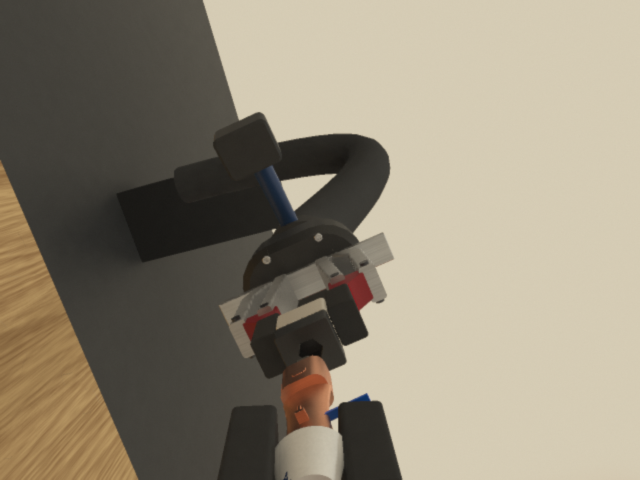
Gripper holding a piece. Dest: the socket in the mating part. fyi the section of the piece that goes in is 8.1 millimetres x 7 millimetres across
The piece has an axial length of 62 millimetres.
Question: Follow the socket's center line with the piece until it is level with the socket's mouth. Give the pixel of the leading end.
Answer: (306, 353)
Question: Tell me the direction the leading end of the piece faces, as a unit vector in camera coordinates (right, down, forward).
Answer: [-0.04, -0.15, 0.99]
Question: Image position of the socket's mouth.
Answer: (310, 351)
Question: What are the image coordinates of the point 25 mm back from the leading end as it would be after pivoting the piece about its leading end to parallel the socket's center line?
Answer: (307, 403)
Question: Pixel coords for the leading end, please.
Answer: (306, 366)
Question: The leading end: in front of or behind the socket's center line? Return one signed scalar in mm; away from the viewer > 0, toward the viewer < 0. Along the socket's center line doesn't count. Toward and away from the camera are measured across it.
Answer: +0.7
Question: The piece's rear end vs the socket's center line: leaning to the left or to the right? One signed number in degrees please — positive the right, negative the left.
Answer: 0
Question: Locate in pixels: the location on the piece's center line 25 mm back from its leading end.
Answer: (307, 403)
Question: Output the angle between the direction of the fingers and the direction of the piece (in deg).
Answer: 10°
